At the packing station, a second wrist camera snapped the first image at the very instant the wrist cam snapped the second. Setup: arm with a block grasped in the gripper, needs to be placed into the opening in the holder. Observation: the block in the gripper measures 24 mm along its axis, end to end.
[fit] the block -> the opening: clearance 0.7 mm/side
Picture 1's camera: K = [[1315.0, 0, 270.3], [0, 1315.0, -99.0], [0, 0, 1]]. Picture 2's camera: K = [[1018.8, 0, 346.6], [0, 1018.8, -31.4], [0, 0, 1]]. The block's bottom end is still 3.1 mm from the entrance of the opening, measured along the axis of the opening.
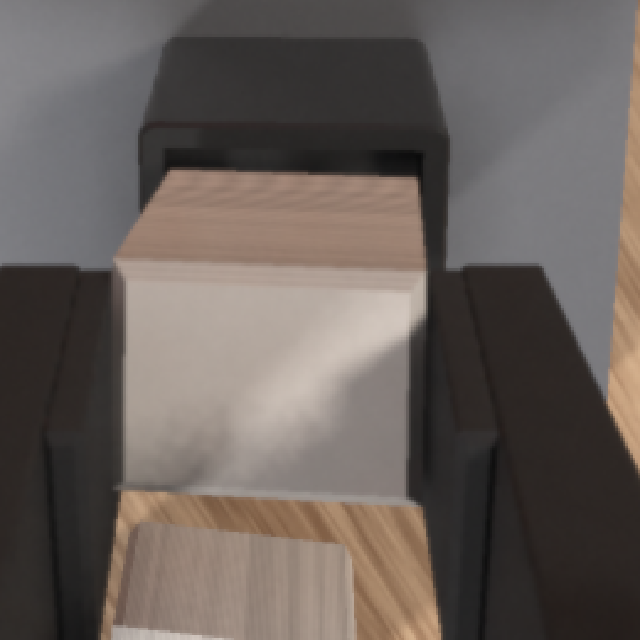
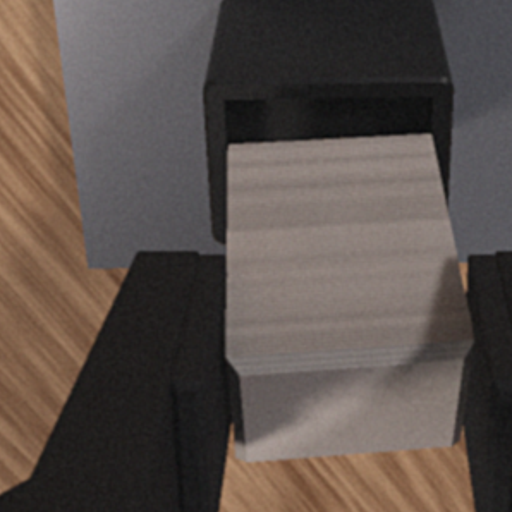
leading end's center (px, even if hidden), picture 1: (292,261)
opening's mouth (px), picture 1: (293,240)
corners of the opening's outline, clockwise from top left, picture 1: (163,147), (424,150), (418,329), (167,326)
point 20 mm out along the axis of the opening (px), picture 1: (290,396)
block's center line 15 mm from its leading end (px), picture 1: (276,334)
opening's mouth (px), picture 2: (329,166)
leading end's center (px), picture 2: (329,184)
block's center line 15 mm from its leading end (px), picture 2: (342,318)
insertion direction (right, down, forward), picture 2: [-0.02, -0.41, 0.91]
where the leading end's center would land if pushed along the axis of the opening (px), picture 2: (329,165)
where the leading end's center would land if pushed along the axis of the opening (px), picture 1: (293,241)

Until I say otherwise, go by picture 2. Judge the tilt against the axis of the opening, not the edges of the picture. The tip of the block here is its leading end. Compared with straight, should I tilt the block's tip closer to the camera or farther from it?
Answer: Farther from the camera.

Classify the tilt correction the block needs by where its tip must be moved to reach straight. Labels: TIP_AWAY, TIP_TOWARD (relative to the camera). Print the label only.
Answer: TIP_AWAY

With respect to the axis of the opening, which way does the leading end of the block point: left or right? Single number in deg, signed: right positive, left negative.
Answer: -4

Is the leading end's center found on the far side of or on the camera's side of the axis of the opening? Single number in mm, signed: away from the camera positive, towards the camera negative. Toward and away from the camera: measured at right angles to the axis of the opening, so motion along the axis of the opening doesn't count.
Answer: -0.1

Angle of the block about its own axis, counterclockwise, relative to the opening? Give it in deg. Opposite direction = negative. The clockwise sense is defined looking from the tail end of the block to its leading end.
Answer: 0

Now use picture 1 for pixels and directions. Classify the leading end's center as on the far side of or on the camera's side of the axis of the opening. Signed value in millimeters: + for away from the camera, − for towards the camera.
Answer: +0.1
